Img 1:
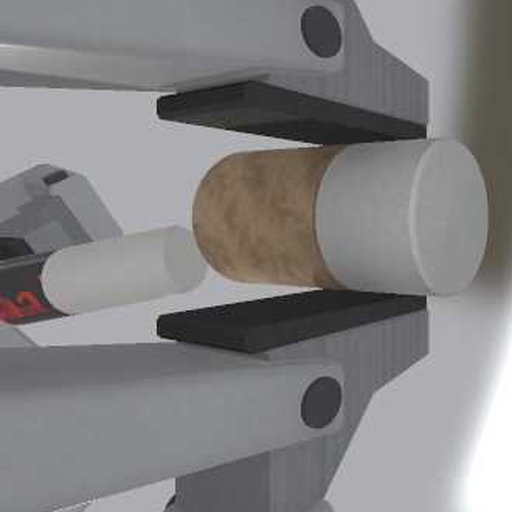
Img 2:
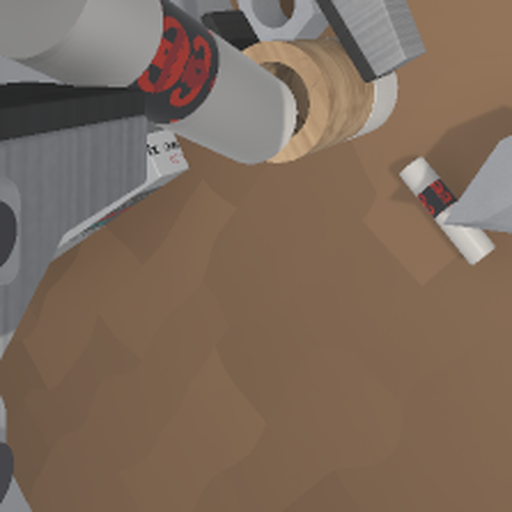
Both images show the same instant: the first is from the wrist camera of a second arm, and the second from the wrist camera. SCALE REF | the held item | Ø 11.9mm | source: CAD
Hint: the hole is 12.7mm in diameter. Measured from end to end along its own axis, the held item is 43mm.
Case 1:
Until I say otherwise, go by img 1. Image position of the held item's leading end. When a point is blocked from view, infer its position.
(186, 258)
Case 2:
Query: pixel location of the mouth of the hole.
(252, 217)
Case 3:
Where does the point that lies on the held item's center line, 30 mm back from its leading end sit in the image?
(32, 288)
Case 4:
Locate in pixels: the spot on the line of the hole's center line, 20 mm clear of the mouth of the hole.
(164, 217)
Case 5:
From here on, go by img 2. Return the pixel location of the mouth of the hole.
(273, 101)
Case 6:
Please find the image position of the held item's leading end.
(257, 120)
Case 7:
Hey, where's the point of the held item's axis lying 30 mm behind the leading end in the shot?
(125, 44)
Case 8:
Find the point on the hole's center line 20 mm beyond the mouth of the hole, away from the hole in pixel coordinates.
(206, 114)
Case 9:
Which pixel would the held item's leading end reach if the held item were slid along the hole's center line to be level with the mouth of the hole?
(321, 104)
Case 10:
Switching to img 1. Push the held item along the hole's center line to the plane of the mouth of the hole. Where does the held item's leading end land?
(276, 262)
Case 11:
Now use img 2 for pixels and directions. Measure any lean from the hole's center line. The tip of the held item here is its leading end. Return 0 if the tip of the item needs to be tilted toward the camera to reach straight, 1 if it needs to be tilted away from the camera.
0
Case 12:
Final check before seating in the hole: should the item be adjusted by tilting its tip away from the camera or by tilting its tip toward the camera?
It should be adjusted by tilting its tip 5.5° toward the camera.
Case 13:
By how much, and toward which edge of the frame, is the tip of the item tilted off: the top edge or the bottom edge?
20.1° toward the bottom edge
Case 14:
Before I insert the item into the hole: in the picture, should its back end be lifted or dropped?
Dropped
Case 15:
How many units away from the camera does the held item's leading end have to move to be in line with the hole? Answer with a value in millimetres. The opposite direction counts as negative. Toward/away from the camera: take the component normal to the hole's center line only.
+8.1
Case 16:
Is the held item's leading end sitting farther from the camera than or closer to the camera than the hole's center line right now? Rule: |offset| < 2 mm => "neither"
Closer
